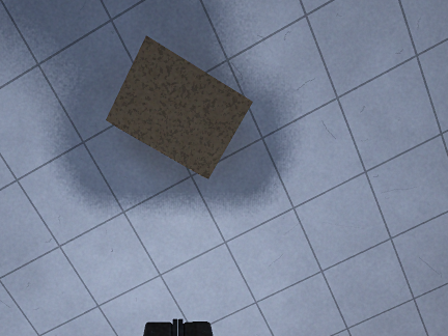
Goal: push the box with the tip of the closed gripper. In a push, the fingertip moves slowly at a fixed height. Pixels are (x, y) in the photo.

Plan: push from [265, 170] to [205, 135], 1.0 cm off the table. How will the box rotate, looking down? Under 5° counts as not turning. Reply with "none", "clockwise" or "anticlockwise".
none
